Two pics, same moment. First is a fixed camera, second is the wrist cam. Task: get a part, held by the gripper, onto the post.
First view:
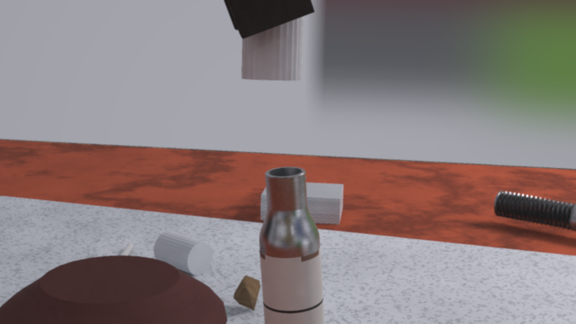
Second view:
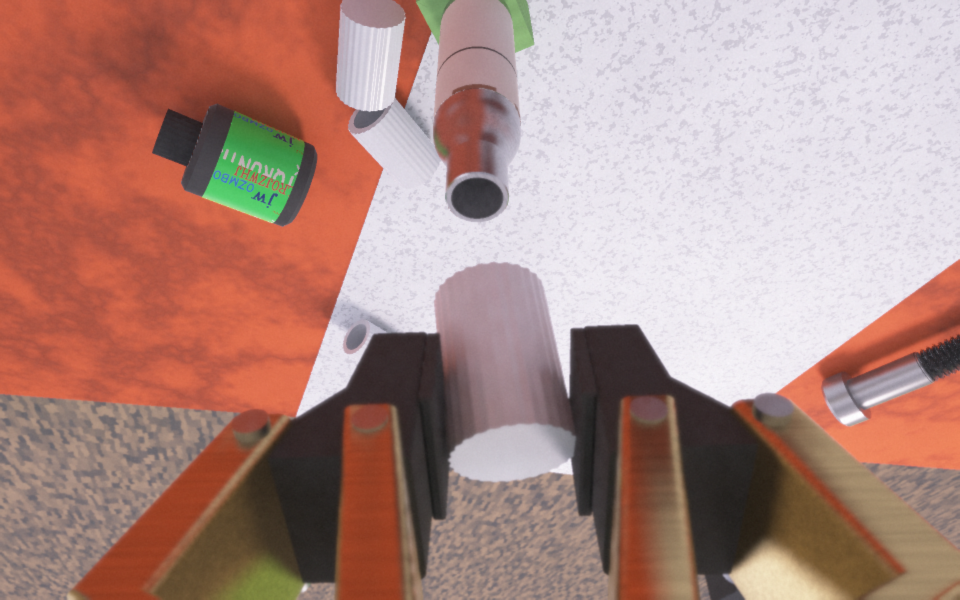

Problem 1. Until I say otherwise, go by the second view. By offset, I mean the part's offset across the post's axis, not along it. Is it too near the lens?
Yes
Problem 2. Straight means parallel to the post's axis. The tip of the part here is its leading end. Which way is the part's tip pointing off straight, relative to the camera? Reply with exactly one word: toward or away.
toward
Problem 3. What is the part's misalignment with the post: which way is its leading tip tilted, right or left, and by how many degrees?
Left, 6 degrees
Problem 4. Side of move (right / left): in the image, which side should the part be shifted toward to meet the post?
Left
